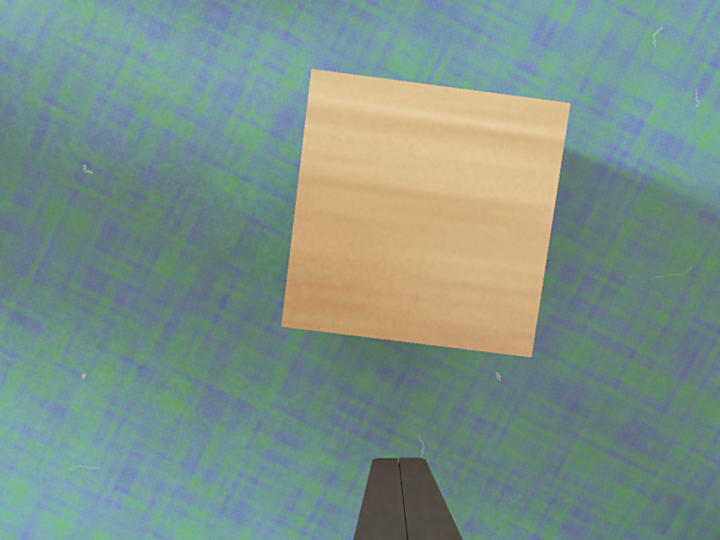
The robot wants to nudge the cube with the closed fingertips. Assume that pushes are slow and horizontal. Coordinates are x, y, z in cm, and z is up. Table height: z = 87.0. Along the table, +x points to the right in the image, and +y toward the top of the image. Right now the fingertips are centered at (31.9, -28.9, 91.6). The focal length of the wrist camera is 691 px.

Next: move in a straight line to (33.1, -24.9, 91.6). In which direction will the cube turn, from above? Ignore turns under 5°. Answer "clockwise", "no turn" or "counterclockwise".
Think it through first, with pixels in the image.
The push goes from (398, 463) to (455, 289).
In the image, it goes mostly up.
The center of mass is at (412, 214). Projected to the push's height, it's at (420, 215).
The push's line passes right of the center of mass.
Pushing up, right of the center of mass, turns it counterclockwise.
Answer: counterclockwise
